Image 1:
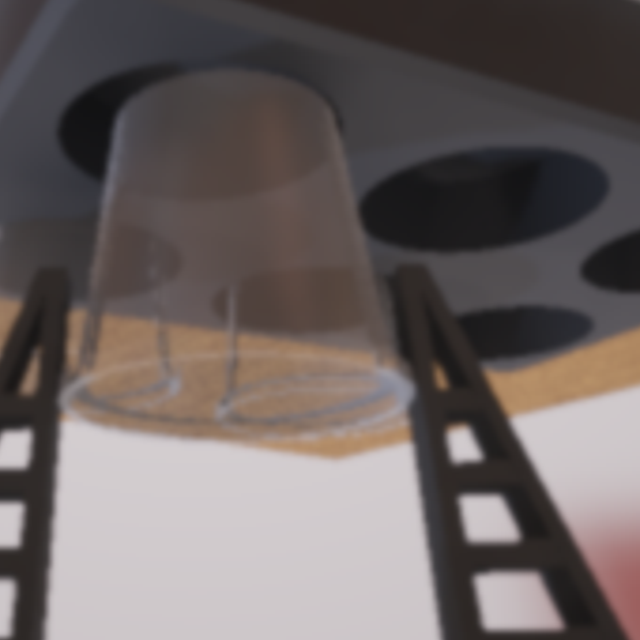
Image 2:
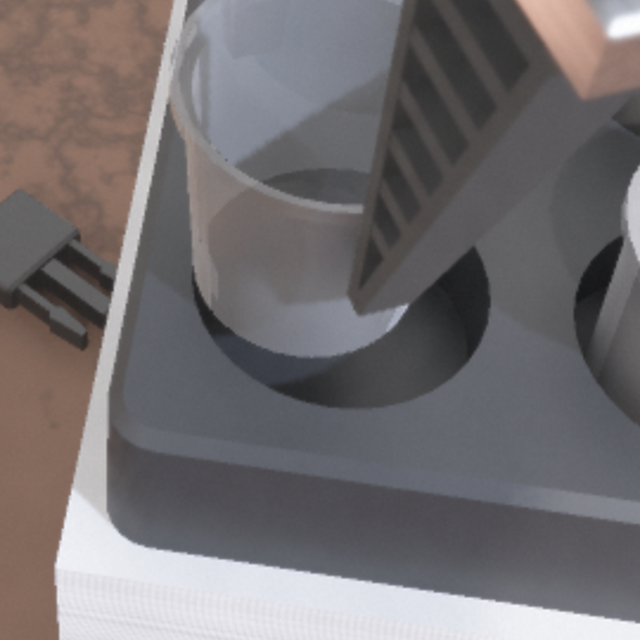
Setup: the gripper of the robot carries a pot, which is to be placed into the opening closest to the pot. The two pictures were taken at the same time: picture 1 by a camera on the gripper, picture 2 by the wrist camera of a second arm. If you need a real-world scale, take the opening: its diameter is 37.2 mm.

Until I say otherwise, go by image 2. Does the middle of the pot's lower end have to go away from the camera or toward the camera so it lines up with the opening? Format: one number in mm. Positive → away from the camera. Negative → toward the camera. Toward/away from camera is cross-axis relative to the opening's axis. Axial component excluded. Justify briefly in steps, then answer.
Image 2: leading end at (304, 265), opening at (341, 281)
Image 1: leading end at (225, 129), opening at (199, 139)
Let g be the gap along the axis, d the offset away from image 2's camera, and s the offset to the right in image 2
s ≈ -4.9 mm
In image 2 it looks 1.0 mm out along the axis: 0.61 g + 0.79 d + 0.02 s = 1.0
In image 1 it looks -1.1 mm out along the axis: 0.87 g + 0.26 d + 0.41 s = -1.1
Solving: g = 0.8 mm, d = 0.8 mm
=> -0.8
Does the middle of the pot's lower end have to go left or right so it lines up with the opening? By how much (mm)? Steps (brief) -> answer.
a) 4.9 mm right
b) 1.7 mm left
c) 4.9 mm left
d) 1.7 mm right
Leading end at (304, 265), opening at (341, 281)
Gap along the axis ≈ 0.8 mm
Pushed straight in, it lands at (303, 269)
Its miss has a component of 39.7 px left
Scale that way ≈ 8.04 px/mm
Offset = 39.7 / 8.04 = 4.9 mm
=> a
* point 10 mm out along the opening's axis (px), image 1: (200, 210)
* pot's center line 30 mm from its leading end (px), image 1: (234, 381)
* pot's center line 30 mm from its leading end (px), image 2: (338, 94)
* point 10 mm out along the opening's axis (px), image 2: (353, 231)
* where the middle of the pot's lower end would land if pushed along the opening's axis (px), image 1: (224, 124)
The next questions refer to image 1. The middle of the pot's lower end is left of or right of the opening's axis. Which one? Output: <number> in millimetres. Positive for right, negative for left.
3.3
